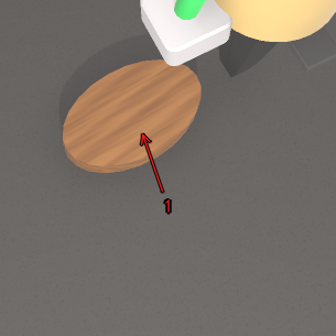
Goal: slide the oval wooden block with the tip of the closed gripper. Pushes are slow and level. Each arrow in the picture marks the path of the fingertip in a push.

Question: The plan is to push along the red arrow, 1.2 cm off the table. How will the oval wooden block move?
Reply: It slides along with almost no turn.
